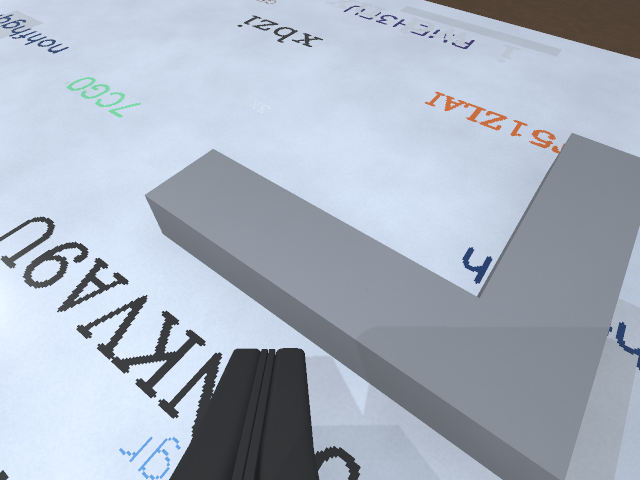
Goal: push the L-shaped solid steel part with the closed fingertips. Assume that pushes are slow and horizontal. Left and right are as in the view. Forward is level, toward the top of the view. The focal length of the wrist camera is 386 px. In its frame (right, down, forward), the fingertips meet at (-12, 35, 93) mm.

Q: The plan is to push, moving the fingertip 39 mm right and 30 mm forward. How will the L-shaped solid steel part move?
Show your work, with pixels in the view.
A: The push goes from (269, 383) to (411, 280).
In the view, it goes mostly right.
The center of mass is at (436, 266). Projected to the push's height, it's at (438, 262).
The push's line passes through the center of mass.
Pushing right, through the center of mass, slides it with almost no turn.
Answer: It slides along with almost no turn.
